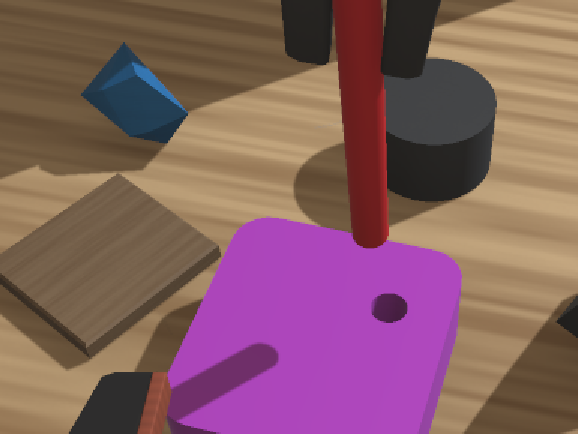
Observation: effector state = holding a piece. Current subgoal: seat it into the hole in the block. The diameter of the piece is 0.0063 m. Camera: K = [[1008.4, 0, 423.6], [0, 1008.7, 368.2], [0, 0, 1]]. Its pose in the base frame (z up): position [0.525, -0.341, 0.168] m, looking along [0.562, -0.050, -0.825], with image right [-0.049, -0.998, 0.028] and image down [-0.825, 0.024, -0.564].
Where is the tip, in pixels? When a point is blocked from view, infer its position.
(370, 233)
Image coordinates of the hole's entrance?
(389, 307)
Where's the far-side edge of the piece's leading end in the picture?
(370, 218)
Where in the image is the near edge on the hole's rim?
(389, 322)
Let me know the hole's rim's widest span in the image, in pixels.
37 px
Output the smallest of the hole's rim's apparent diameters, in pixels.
29 px
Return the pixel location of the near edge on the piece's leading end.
(370, 248)
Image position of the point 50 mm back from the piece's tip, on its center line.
(357, 12)
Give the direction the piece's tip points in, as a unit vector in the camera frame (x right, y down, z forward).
[-0.02, 0.45, 0.89]
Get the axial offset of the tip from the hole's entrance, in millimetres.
20.1 mm
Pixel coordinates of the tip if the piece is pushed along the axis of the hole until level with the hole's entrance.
(372, 305)
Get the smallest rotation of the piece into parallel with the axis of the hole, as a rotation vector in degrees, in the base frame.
[1, 8, 0]
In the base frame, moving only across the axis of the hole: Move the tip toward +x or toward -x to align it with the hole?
-x
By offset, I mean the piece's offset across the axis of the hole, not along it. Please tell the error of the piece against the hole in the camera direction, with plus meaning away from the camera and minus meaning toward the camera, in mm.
+0.7 mm
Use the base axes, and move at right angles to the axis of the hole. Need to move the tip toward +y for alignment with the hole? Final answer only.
No
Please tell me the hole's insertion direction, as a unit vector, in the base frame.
[0.00, 0.00, -1.00]
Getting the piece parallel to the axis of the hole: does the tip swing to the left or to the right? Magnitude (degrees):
Left, 1°
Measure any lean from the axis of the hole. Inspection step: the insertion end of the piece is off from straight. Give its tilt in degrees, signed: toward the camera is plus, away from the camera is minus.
-8°
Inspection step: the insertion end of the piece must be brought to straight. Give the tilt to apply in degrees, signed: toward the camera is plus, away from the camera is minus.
8°
